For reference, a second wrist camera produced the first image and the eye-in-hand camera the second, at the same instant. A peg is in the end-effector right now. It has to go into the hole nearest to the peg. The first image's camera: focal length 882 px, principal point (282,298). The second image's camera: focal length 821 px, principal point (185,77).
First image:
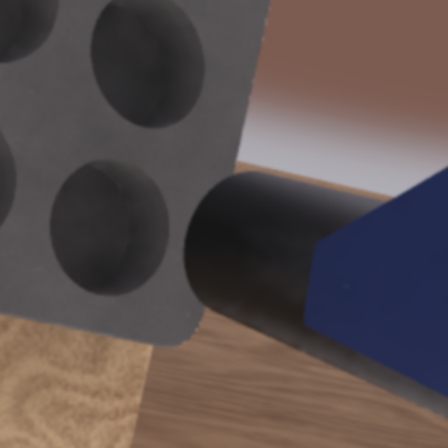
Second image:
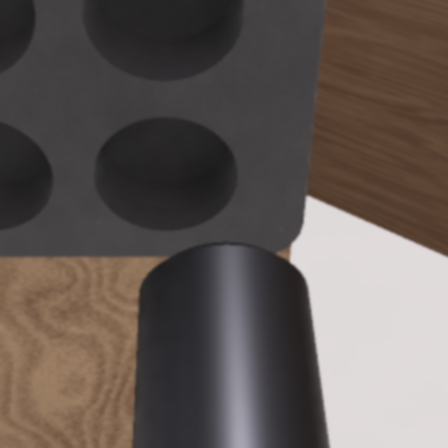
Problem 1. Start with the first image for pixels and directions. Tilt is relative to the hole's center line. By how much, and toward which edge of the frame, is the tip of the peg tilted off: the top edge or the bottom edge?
10° toward the top edge
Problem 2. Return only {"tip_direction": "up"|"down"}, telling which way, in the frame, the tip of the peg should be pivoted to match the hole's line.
{"tip_direction": "down"}
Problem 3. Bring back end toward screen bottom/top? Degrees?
Toward screen top, 10°
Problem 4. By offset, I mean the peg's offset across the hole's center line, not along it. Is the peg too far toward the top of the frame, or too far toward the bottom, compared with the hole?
Too far toward the bottom
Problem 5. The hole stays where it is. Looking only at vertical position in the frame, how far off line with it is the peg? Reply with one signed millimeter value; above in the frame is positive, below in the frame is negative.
-2 mm
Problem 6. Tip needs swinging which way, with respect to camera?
Toward the camera.
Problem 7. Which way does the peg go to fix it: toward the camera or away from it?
Toward the camera, 9 mm.
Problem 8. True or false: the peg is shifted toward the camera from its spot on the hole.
False
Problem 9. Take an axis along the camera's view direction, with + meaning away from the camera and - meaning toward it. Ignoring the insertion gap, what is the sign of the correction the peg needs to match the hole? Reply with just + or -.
-
